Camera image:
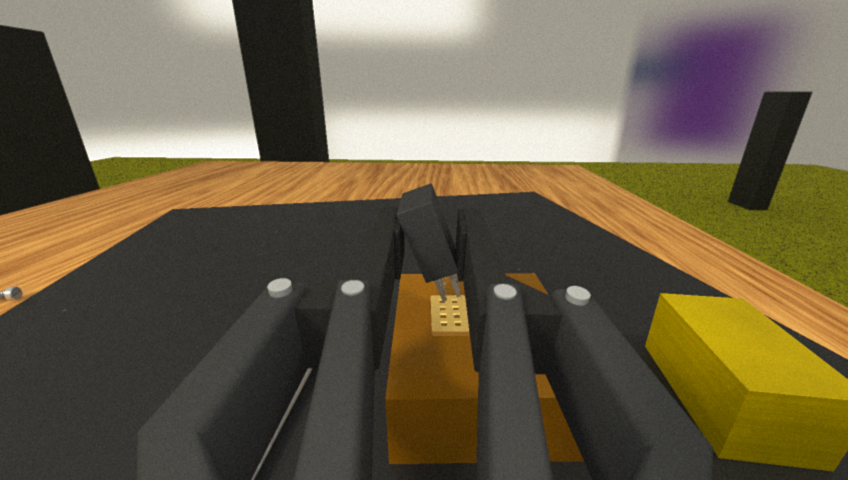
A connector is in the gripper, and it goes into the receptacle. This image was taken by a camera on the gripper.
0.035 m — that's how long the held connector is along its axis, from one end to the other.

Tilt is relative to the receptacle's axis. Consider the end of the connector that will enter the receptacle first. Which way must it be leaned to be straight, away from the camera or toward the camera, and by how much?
Toward the camera, 3°
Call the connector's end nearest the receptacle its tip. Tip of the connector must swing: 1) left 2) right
1
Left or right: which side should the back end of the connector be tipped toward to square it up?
Right
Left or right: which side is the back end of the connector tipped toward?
Left
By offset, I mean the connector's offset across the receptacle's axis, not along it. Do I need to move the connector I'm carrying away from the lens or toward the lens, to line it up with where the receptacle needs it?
I need to move it away from the lens.
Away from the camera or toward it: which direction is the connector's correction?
Away from the camera.
